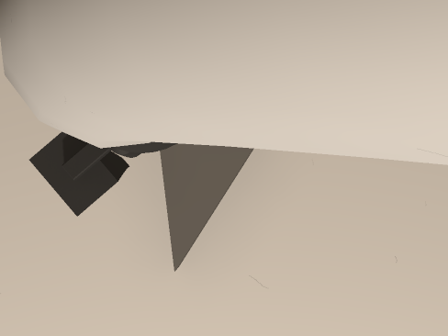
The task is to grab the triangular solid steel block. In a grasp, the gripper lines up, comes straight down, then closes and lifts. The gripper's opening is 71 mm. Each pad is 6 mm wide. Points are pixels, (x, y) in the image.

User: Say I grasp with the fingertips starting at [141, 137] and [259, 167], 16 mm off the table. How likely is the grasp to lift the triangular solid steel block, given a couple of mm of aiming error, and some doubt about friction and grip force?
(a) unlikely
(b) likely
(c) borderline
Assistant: c
